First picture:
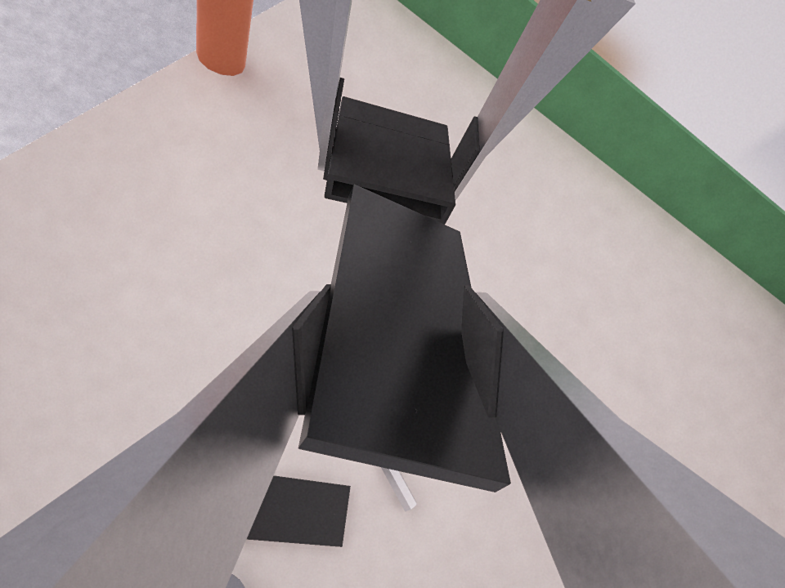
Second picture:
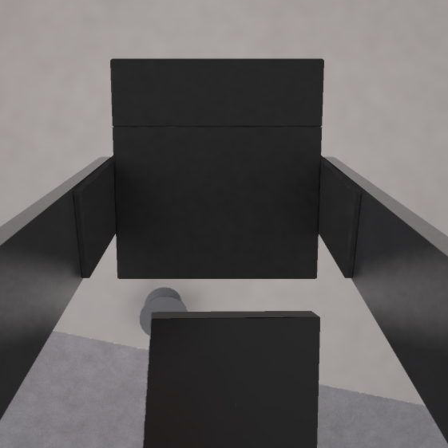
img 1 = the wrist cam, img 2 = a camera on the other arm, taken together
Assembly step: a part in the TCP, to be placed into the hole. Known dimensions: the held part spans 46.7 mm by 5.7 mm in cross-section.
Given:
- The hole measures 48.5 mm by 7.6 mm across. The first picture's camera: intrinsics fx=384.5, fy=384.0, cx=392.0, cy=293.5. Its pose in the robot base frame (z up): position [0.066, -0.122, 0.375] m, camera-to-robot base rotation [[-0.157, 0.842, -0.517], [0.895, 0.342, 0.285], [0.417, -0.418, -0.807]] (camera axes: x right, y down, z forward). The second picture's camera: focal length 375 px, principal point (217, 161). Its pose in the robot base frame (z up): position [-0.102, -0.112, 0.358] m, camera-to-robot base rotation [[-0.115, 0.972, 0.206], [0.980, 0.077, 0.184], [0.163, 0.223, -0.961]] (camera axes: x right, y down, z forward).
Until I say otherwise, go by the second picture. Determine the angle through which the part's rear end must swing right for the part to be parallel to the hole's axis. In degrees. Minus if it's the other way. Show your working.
Tip at (237, 314)
30 mm back along its center line: (231, 428)
If it were straight, that would be at (236, 413)
The difference has a component of 4.8 px left
At about 3.61 px/mm, that's 4.8 / 3.61 = 1.3 mm
Its rear end leans asin(1.3 / 30) = 2° that way, so its tip points right
Final answer: 2
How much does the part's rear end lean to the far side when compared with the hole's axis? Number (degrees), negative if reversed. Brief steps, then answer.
Tip at (237, 314)
30 mm back along its center line: (231, 428)
If it were straight, that would be at (236, 413)
The difference has a component of 18.1 px to the near side
At about 2.9 px/mm, that's 18.1 / 2.9 = 6.2 mm
Its rear end leans asin(6.2 / 30) = 12° that way, so its tip points to the far side
Final answer: -12
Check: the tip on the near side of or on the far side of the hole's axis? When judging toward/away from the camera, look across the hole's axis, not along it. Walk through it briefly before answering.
The second picture: tip at (237, 314), hole at (217, 269)
The first picture: tip at (406, 214), hole at (390, 200)
Let g be the gap along the axis, d the offset away from the second picture's camera, and s the offset to the right in the second picture
s ≈ 5.6 mm
In the second picture it looks 12.1 mm out along the axis: 0.92 g - 0.39 d + 0.01 s = 12.1
In the first picture it looks 4.9 mm out along the axis: 0.67 g + 0.73 d + 0.16 s = 4.9
Solving: g = 11.1 mm, d = -4.7 mm
Final answer: Near side
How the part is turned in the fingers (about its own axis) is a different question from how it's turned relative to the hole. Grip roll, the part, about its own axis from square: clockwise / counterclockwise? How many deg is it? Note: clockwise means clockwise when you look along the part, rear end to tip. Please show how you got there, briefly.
Across its tip, its midline runs from (151, 315) to (315, 313)
Square in the fingers, that would run from (159, 303) to (324, 326)
So it's rolled about 26° clockwise
Final answer: 26 degrees clockwise
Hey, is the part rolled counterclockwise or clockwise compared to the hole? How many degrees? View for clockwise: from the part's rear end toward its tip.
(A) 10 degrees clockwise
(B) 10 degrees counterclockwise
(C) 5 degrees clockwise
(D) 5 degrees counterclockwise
A
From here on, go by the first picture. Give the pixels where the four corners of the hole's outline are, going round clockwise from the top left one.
(333, 180), (447, 206), (441, 219), (331, 194)
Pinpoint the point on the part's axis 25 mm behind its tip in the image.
(406, 252)
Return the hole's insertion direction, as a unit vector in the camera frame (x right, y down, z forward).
[0.02, -0.82, 0.57]
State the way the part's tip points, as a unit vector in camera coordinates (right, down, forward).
[0.02, -0.68, 0.73]
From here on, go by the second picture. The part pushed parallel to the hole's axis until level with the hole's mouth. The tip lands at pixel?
(237, 276)
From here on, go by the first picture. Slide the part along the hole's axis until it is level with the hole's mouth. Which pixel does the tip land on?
(406, 195)
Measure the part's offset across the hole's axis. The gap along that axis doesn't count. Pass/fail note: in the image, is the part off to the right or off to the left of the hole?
Off to the right
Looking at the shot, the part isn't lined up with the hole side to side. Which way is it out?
Right
